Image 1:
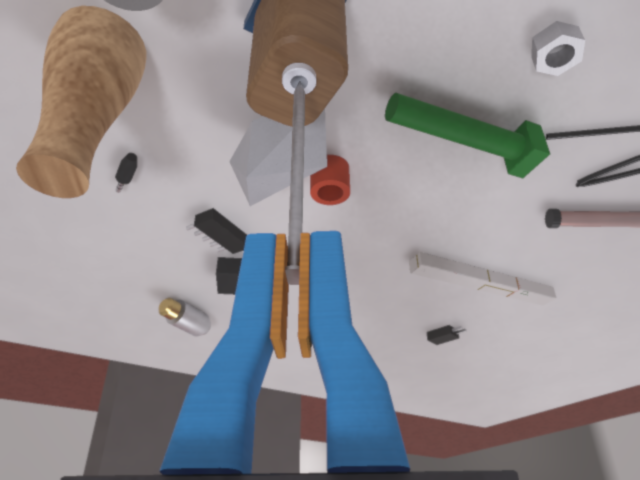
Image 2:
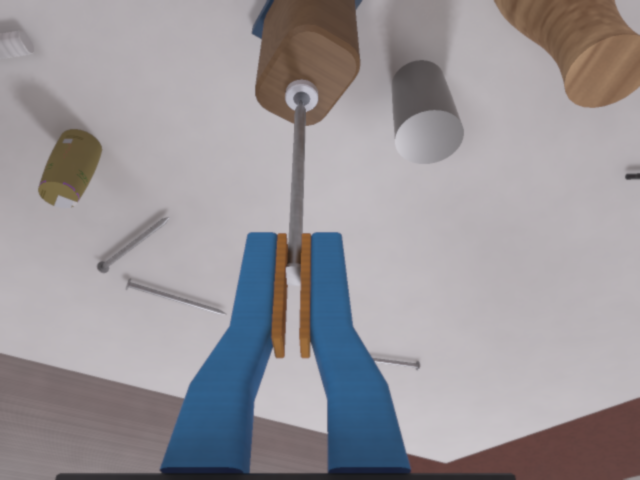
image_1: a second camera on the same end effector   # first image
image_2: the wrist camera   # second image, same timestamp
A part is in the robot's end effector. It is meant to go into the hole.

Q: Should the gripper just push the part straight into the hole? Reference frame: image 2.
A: Yes. It's lined up and straight, so guide it straight in.

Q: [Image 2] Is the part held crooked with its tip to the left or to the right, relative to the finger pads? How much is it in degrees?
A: 0°
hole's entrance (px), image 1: [299, 82]
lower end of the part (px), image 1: [299, 81]
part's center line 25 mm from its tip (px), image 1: [298, 133]
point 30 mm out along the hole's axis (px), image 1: [297, 146]
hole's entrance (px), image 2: [301, 98]
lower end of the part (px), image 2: [300, 100]
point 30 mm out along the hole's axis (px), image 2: [299, 154]
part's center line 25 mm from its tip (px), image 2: [299, 146]
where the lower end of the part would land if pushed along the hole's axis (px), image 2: [300, 100]
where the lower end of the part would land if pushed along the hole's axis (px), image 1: [299, 81]
